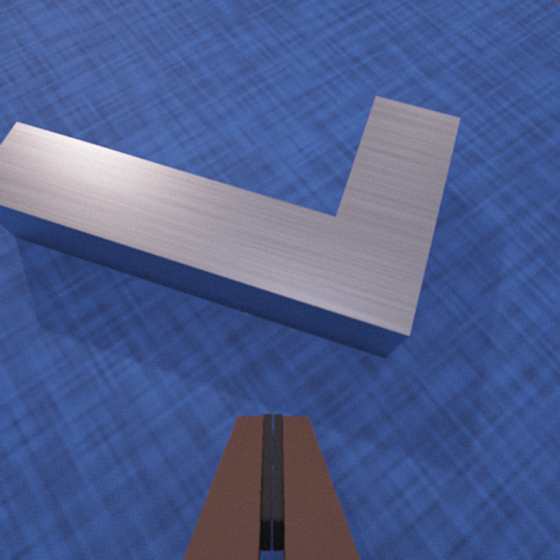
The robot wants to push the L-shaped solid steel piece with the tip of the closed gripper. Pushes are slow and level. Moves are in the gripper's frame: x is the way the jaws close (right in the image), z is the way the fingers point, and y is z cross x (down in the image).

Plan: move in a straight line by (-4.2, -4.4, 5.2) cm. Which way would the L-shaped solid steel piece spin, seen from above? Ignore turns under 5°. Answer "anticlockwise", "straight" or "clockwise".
clockwise
